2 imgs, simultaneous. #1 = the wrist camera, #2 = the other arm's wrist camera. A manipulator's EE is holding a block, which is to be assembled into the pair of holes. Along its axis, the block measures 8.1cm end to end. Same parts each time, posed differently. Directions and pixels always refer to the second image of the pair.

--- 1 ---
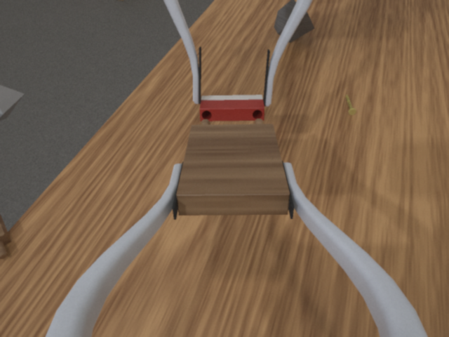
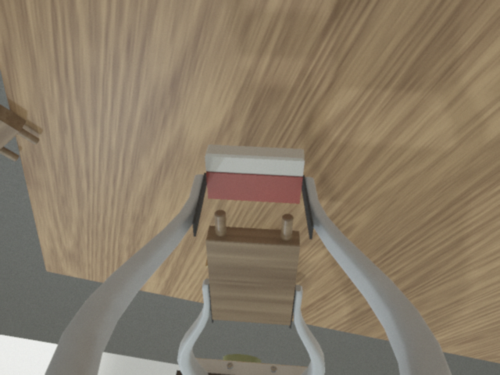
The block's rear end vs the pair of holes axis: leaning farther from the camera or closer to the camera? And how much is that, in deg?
0°

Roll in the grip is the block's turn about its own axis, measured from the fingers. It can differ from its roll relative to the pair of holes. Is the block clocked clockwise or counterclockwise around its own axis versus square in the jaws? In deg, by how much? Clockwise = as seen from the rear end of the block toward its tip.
0°

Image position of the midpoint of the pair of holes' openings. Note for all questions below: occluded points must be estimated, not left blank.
[254, 195]

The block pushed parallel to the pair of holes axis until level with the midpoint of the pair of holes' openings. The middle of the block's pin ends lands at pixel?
[254, 195]

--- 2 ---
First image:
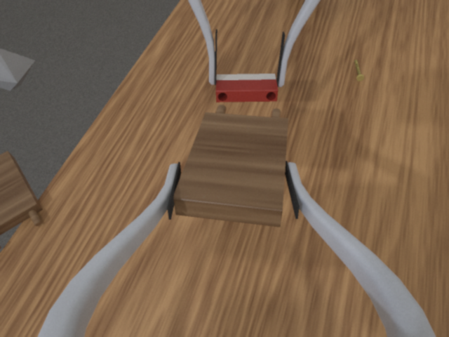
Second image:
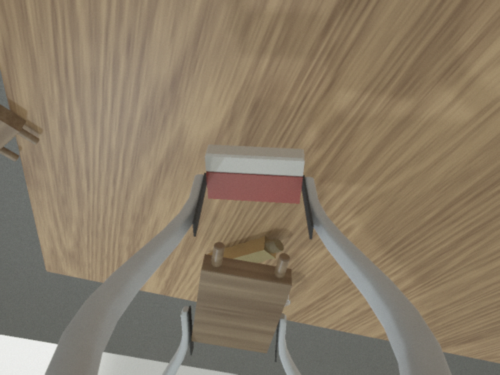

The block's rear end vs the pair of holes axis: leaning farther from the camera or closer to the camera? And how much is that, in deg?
1° farther

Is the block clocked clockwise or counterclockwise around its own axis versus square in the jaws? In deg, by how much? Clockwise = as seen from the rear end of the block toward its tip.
0°

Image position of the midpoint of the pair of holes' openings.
[254, 195]

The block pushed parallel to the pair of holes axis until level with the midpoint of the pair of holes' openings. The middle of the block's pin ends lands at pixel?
[253, 206]

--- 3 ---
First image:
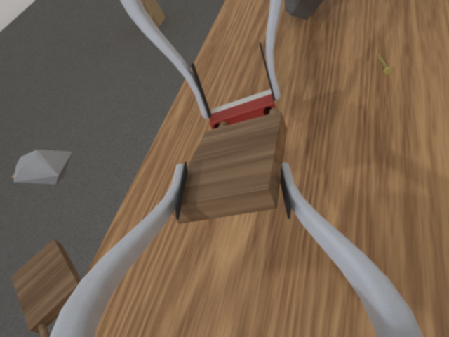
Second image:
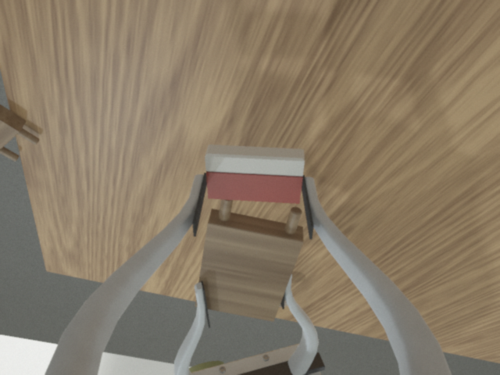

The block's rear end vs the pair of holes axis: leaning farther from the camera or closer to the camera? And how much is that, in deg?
0°

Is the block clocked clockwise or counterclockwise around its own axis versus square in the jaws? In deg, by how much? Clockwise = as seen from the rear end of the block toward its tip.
21° counterclockwise

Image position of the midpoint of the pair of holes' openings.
[254, 195]

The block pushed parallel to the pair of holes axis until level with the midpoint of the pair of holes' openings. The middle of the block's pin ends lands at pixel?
[262, 197]
